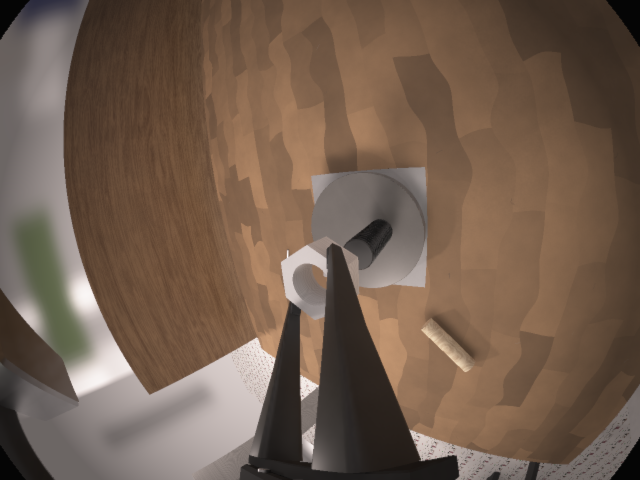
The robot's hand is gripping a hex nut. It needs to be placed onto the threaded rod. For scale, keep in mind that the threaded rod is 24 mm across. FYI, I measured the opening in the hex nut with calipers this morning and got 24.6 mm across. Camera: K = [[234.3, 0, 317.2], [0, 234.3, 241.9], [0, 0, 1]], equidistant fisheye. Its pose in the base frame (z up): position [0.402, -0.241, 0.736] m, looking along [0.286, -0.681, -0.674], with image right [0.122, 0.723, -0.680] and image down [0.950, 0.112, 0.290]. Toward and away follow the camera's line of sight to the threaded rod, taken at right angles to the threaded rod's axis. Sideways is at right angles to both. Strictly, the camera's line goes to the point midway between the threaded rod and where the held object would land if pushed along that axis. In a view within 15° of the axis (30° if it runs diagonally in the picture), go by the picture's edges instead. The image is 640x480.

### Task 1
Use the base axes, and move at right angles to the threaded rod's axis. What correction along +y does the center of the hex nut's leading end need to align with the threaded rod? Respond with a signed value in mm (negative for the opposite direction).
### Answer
6.5
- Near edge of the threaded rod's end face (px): (367, 245)
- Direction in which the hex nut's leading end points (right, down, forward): [0.52, -0.24, 0.82]
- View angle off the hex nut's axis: 36°
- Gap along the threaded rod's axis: 30.3 mm
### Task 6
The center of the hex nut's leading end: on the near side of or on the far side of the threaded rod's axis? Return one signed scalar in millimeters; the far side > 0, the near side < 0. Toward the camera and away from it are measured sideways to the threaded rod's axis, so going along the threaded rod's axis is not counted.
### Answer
4.8
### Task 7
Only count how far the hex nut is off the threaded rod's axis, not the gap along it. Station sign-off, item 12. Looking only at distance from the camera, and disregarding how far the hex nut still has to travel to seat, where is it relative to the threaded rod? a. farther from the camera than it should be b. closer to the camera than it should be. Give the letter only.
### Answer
a
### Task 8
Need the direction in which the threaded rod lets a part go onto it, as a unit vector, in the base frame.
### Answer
[0.00, -0.24, -0.97]
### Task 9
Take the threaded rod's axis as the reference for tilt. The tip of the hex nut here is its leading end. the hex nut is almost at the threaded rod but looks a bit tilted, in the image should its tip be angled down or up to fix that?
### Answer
its tip should be angled up.
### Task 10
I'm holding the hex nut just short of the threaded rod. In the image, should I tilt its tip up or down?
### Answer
Up
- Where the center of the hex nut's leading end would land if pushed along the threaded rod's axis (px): (348, 254)
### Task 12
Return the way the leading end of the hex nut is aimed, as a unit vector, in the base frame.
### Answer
[0.07, -0.21, -0.97]
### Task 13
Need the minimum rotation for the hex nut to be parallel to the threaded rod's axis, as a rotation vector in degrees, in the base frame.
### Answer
[-1, 4, -1]
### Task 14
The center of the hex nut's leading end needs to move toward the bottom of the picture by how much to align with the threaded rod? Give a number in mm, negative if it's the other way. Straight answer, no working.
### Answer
4.7
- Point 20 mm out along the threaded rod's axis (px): (346, 266)
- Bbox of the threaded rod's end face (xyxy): [343, 240, 372, 269]
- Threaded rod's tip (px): (357, 255)
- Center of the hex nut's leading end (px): (329, 272)
